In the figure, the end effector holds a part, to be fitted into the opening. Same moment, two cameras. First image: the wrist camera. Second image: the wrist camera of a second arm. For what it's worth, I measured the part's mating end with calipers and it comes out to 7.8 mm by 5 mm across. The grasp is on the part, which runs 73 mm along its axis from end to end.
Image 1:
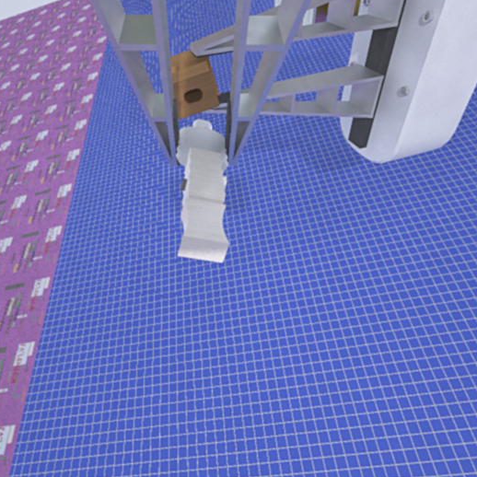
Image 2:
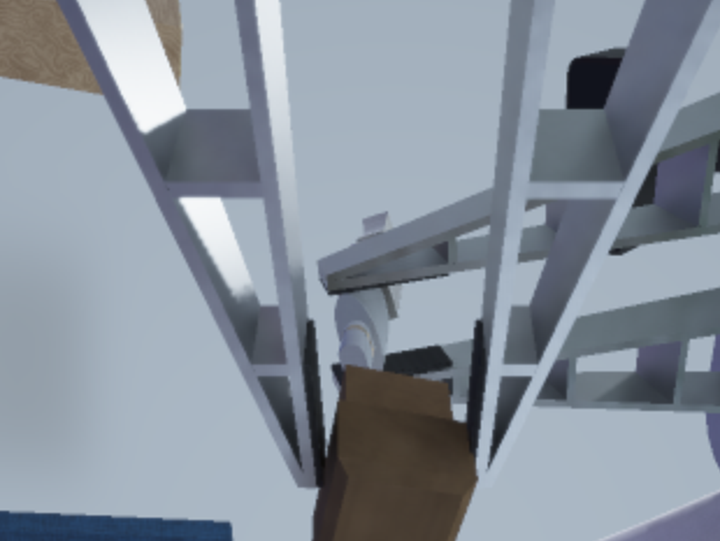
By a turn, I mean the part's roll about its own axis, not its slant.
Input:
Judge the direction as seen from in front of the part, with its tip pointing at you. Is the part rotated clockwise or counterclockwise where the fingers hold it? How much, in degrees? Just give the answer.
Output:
13° counterclockwise

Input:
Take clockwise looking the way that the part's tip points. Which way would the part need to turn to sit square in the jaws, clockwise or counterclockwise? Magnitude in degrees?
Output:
13° counterclockwise

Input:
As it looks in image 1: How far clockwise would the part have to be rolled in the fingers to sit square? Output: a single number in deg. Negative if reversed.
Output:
-13
